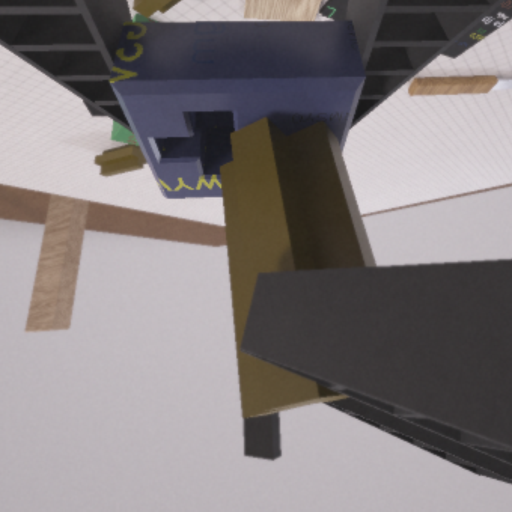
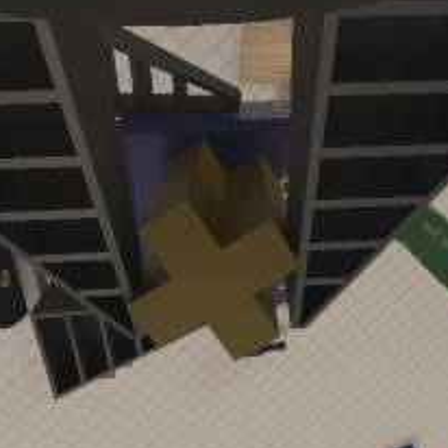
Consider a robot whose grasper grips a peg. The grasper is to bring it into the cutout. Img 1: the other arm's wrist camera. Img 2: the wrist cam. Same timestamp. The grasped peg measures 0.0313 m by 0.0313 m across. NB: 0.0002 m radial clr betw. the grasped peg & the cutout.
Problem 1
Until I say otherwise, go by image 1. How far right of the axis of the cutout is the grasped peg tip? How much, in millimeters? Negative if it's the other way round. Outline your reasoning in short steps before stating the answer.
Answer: Tip at [278, 152], cutout at [216, 149]
Gap along the axis ≈ 2.1 mm
Pushed straight in, it lands at [277, 146]
Its miss has a component of 61.5 px right
Scale that way ≈ 3.67 px/mm
Offset = 61.5 / 3.67 = 16.8 mm
Answer: +16.8

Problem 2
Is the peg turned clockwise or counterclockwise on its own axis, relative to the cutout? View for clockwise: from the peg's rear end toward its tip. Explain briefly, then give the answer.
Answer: Across its tip, its midline runs from [230, 173] to [330, 129]
Matched to the cutout, that would run from [220, 159] to [334, 145]
So it's rolled about 30° counterclockwise
Answer: Counterclockwise

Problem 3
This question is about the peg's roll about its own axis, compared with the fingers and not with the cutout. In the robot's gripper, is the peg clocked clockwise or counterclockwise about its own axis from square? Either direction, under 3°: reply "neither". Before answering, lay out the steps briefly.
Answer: Across its tip, its midline runs from [230, 173] to [330, 129]
Square in the fingers, that would run from [220, 159] to [334, 145]
So it's rolled about 30° counterclockwise
Answer: Counterclockwise

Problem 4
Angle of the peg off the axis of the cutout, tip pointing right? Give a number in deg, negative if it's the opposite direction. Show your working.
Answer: Tip at [278, 152]
50 mm back along its center line: [319, 360]
If it were straight, that would be at [292, 364]
The difference has a component of 25.9 px right
At about 4.99 px/mm, that's 25.9 / 4.99 = 5.2 mm
Its rear end leans asin(5.2 / 50) = 6° that way, so its tip points left
Answer: -6

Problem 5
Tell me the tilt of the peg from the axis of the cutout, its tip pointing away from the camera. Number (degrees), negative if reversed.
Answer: +2

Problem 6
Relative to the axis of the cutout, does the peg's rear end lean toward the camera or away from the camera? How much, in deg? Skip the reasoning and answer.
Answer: Toward, 2°
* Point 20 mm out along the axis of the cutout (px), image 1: [213, 218]
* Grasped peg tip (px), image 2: [220, 200]
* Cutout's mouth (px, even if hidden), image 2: [225, 252]
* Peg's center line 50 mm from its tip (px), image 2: [213, 272]
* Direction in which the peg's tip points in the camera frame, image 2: [-0.06, -0.48, 0.88]
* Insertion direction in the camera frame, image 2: [-0.09, -0.57, 0.82]
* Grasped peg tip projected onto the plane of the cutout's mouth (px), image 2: [220, 197]

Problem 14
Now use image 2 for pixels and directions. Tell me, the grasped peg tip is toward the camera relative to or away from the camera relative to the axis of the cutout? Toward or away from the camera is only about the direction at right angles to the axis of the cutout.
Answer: Toward

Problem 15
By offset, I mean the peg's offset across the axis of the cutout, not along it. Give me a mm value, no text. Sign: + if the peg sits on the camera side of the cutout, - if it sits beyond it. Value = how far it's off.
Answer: 16.7
